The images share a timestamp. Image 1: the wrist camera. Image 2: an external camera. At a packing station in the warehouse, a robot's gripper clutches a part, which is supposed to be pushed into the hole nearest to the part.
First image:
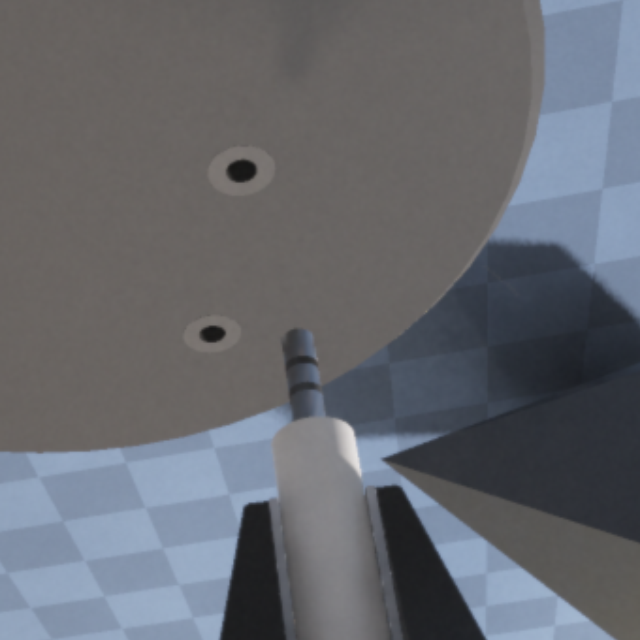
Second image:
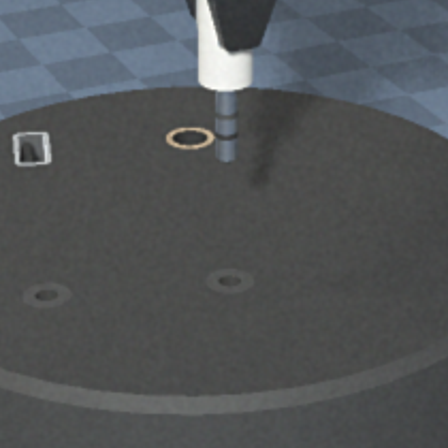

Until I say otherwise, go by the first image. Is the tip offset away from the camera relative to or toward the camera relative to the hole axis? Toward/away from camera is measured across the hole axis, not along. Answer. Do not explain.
away
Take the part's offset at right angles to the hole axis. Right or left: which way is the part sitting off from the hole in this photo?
right
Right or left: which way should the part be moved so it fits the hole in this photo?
left
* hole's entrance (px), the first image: (241, 170)
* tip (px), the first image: (296, 335)
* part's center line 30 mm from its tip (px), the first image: (333, 578)
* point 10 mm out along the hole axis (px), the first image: (249, 231)
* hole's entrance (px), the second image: (229, 281)
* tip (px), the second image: (226, 159)
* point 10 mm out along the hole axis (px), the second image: (229, 228)
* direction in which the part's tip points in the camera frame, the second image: [0.00, 0.89, 0.45]
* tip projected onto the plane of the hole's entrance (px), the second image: (228, 293)
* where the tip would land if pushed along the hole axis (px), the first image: (272, 177)
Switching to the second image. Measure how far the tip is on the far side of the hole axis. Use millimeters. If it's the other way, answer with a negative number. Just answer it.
-4
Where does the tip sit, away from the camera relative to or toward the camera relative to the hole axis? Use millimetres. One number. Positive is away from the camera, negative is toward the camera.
-4
